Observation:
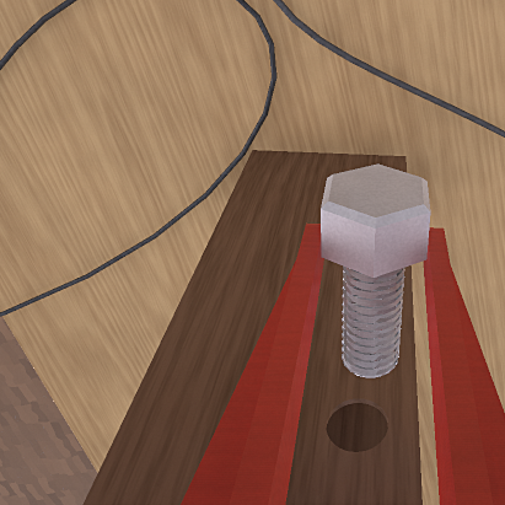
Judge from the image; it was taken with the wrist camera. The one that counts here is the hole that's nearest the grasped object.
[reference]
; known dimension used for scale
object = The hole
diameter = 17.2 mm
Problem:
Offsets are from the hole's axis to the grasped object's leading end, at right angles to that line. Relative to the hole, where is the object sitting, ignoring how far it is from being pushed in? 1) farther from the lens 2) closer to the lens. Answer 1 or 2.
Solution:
1
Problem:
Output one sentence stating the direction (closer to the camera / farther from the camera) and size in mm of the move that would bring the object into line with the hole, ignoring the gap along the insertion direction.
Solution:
Move it 7.2 mm closer to the camera.
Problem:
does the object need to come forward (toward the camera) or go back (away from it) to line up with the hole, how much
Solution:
forward, 7.2 mm
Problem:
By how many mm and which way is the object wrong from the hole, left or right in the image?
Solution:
3.0 mm right
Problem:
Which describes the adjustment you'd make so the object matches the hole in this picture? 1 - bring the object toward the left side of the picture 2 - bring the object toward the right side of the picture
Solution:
1
